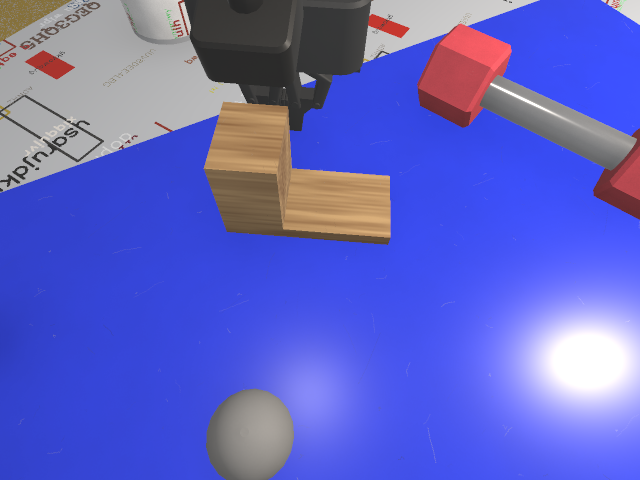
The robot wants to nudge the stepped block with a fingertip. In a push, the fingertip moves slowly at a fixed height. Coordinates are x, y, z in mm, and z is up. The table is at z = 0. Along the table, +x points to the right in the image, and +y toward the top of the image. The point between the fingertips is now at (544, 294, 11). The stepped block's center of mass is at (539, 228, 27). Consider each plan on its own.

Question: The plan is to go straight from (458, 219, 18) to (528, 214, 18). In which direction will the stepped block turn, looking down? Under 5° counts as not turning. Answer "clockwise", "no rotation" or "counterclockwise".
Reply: counterclockwise

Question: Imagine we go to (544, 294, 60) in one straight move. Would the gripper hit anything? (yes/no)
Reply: no

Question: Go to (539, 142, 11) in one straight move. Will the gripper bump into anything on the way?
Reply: Yes

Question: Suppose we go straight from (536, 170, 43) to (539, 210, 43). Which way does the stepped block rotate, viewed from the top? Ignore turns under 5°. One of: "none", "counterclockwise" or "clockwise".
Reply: none

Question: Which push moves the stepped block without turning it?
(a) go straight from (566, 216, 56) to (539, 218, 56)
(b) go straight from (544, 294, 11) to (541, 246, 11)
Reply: (b)

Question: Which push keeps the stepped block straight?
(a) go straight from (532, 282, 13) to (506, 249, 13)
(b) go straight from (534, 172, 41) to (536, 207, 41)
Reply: (b)

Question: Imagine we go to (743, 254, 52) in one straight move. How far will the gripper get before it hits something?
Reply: All the way
